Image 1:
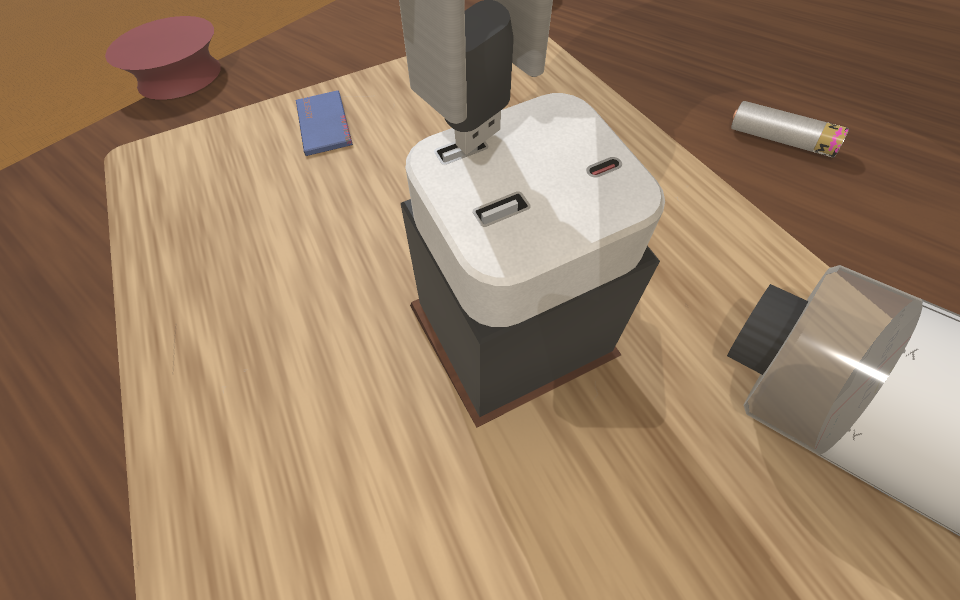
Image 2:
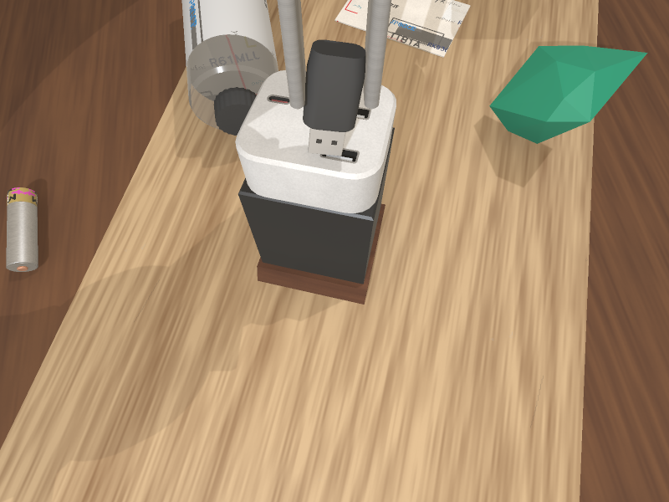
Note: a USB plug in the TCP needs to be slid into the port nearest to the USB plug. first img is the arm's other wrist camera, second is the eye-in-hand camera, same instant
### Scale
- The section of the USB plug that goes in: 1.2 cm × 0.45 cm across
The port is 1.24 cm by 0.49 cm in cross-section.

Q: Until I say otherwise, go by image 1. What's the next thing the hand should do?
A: Tilt the USB plug's back end 10.5° away from the camera, pivoting on its leading end. Twist it 13.5° clockwise, as seen from its back end. Move the USB plug 4.5 mm left and 3.0 mm toward the camera. Then push it straight in.
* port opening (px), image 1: (461, 148)
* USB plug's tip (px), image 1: (478, 137)
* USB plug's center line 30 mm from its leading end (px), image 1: (475, 50)
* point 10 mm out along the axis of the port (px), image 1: (460, 119)
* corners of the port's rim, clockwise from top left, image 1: (436, 150), (478, 135), (486, 147), (444, 163)
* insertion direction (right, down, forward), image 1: [0.00, 0.49, 0.87]
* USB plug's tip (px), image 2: (324, 150)
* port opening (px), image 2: (339, 154)
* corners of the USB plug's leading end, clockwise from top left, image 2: (308, 145), (341, 148), (341, 156), (308, 153)
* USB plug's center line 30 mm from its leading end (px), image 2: (336, 70)
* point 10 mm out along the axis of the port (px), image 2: (340, 133)
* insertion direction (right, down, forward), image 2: [0.00, 0.48, 0.88]
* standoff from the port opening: 1.2 mm
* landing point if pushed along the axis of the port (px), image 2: (324, 153)
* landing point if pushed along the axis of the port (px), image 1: (478, 140)
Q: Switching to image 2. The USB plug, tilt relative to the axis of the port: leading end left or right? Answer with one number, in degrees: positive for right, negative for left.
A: -7.6
